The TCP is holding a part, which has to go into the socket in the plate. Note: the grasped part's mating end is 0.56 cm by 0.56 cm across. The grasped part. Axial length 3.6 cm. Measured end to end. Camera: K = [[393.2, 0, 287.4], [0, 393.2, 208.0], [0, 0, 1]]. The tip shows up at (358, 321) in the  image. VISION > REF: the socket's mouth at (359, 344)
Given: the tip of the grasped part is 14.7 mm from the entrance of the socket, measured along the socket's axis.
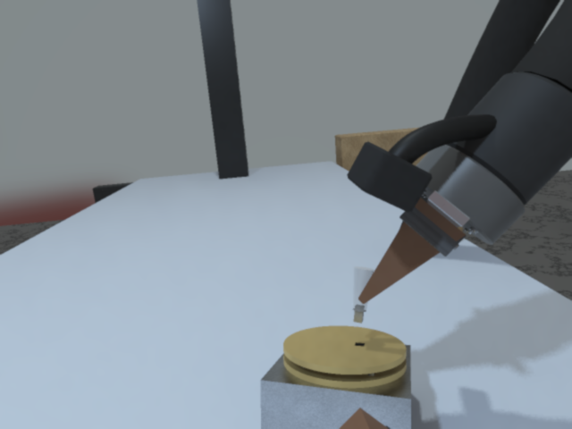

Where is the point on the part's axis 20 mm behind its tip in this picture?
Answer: (361, 292)
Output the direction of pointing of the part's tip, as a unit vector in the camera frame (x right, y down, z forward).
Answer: [-0.10, 0.99, 0.01]
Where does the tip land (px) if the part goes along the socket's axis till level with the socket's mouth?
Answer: (358, 343)
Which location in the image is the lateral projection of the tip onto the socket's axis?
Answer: (359, 322)
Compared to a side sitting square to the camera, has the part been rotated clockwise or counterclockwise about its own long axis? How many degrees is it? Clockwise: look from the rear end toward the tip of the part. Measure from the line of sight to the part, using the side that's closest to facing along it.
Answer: Can't tell exactly from this view: somewhere between 48.0° clockwise and 8.0° counterclockwise. A closer look or another angle would help.
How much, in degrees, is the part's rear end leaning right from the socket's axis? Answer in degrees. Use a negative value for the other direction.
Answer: 6.5
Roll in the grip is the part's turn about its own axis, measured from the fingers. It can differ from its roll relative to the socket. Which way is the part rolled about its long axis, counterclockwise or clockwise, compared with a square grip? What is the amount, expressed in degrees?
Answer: Can't tell exactly from this view: probably between 42.0° clockwise and 14.0° counterclockwise. I'd look again from closer, or from another side.
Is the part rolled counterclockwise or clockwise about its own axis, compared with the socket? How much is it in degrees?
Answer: Hard to tell from this view: probably between 46.0° clockwise and 10.0° counterclockwise. I'd look again from closer, or from another side.
